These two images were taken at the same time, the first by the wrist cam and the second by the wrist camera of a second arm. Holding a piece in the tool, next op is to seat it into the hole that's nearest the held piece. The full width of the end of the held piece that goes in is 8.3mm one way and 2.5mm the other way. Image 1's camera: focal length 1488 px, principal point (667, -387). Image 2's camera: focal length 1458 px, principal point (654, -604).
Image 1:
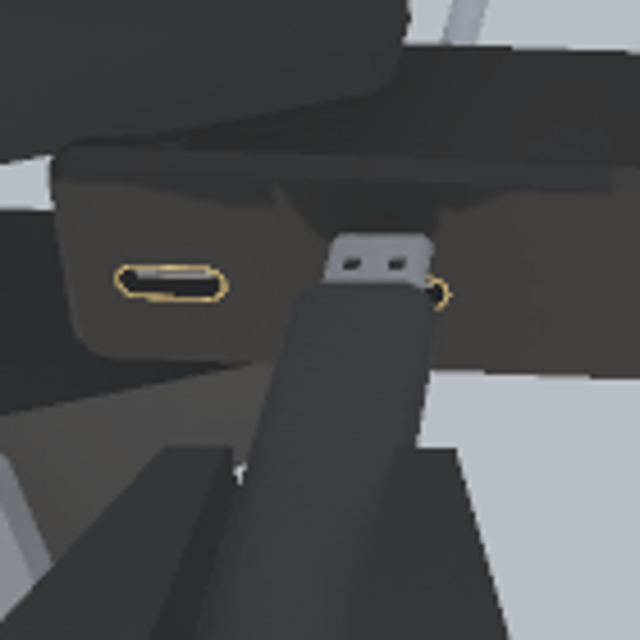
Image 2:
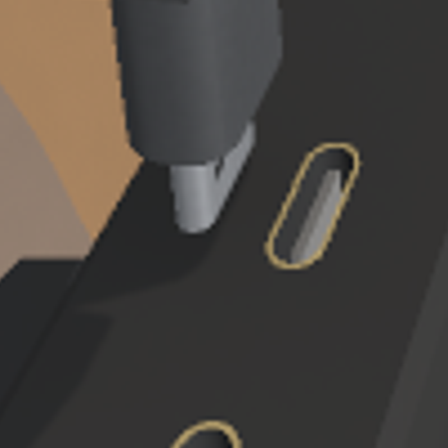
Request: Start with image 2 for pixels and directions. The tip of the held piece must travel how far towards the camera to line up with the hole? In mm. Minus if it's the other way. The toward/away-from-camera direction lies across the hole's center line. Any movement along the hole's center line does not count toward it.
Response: 3
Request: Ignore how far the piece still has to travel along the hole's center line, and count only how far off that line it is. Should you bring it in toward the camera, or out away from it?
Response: In toward the camera
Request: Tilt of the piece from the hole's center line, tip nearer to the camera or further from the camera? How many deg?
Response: Nearer, 0.5°
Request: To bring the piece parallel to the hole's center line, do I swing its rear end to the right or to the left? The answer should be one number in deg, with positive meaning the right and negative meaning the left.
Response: -1.4
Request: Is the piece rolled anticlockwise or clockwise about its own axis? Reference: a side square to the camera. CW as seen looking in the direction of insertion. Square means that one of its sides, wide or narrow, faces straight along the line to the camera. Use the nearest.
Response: Clockwise
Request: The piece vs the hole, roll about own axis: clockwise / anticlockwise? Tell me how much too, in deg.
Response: Anticlockwise, 1.5°
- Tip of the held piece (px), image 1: (383, 243)
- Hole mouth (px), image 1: (393, 291)
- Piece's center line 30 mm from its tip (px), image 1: (297, 605)
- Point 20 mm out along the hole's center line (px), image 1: (339, 509)
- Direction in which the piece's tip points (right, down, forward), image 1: [0.01, -0.39, 0.92]
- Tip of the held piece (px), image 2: (216, 180)
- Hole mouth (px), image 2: (314, 203)
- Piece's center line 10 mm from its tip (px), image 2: (204, 60)
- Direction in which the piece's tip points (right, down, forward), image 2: [-0.02, 0.94, 0.33]
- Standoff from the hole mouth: 1 mm
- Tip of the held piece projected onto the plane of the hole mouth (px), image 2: (218, 193)
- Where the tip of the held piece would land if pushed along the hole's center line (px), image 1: (386, 233)
